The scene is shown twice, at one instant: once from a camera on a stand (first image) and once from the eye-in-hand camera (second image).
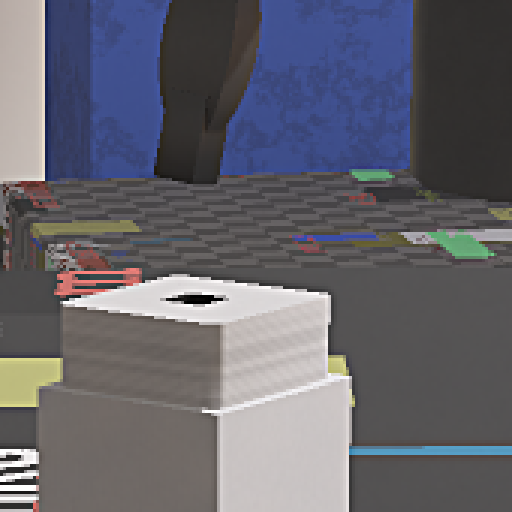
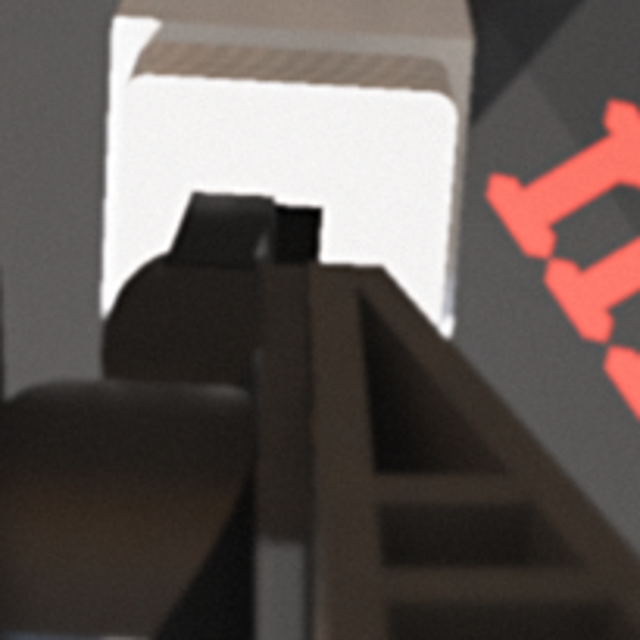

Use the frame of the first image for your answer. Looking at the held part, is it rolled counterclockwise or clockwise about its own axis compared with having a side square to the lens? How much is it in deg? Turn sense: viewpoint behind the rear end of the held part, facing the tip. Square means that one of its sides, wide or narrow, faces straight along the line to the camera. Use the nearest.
Can't tell exactly from this view: somewhere between 39 deg clockwise and 9 deg clockwise. I'd look again from closer, or from another side.
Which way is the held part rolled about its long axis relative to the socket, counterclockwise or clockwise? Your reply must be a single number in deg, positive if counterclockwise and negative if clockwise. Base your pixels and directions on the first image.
+3
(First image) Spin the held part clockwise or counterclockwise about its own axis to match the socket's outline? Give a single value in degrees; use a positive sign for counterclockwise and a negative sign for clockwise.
-3
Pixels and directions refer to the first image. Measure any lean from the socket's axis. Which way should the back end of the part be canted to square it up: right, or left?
It should be canted left.
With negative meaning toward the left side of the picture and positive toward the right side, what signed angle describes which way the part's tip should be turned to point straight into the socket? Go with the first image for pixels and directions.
+10°
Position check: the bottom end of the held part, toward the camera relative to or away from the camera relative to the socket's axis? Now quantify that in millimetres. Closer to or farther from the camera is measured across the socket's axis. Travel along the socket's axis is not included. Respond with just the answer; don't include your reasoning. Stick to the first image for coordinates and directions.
5 mm toward
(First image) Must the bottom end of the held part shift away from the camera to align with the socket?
yes
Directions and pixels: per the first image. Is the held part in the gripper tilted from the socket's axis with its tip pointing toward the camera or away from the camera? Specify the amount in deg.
3 deg toward
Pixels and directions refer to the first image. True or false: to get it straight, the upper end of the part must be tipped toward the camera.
True
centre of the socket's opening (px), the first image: (195, 299)
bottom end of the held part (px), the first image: (184, 180)
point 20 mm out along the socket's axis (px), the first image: (197, 80)
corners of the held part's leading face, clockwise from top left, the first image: (152, 175), (178, 176), (217, 185), (191, 184)
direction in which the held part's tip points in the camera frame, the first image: [-0.15, 0.95, 0.27]
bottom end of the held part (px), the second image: (234, 227)
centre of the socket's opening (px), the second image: (280, 242)
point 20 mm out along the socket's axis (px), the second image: (268, 383)
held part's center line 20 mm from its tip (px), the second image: (161, 440)
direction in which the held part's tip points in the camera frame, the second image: [0.14, -0.40, 0.90]
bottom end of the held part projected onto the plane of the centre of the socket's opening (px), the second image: (244, 157)
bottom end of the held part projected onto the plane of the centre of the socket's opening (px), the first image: (183, 309)
